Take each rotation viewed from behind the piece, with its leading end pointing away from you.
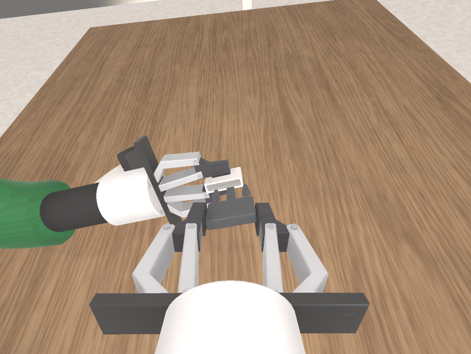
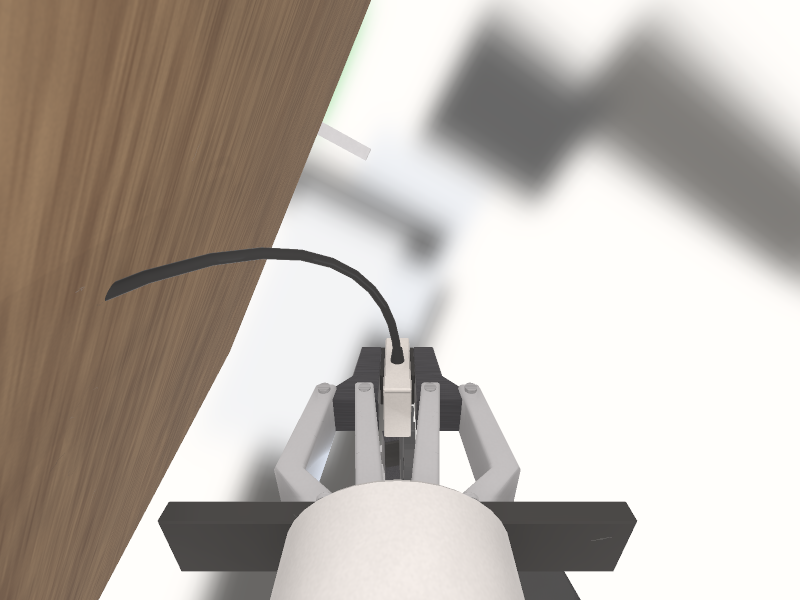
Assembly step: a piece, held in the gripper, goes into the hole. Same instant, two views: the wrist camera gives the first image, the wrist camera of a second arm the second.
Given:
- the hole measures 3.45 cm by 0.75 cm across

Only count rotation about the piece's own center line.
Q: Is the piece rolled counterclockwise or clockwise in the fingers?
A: Counterclockwise
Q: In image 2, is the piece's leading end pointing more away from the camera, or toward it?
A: Toward
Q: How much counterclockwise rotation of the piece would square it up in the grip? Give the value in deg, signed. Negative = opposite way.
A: -12
